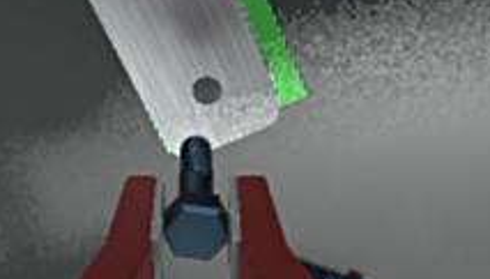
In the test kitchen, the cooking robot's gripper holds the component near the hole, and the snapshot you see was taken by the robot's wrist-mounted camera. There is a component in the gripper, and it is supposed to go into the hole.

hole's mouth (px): [206, 90]
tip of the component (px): [195, 148]
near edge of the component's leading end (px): [195, 134]
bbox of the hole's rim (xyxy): [191, 76, 221, 105]
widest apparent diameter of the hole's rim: 30 px
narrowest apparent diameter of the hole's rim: 28 px
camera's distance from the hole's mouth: 21.1 cm
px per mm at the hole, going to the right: 3.5
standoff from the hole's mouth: 39.4 mm
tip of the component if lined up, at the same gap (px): [208, 149]
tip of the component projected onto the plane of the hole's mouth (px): [196, 90]
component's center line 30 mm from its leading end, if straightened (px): [195, 212]
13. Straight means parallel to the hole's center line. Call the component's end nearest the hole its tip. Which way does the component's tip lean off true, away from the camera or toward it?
Toward
